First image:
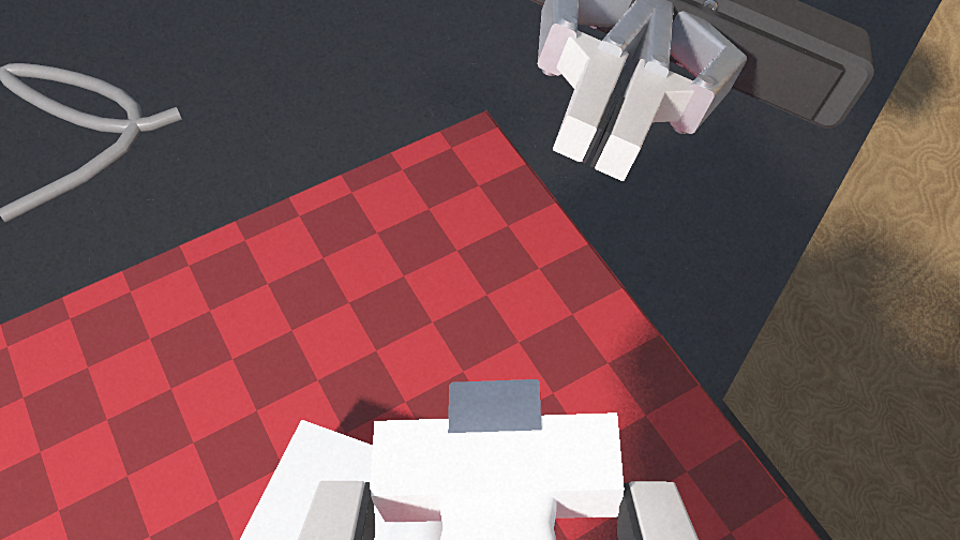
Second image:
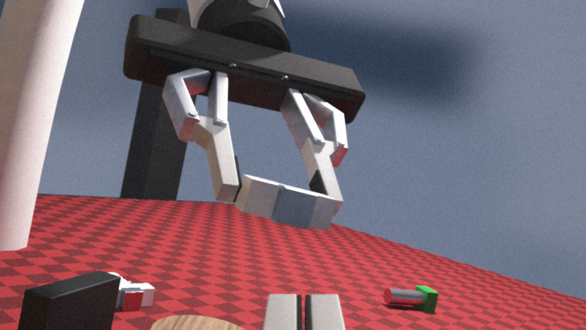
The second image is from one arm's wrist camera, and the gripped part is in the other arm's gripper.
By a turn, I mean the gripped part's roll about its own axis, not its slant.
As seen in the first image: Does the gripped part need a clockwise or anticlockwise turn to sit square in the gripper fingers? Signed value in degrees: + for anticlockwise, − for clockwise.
-5
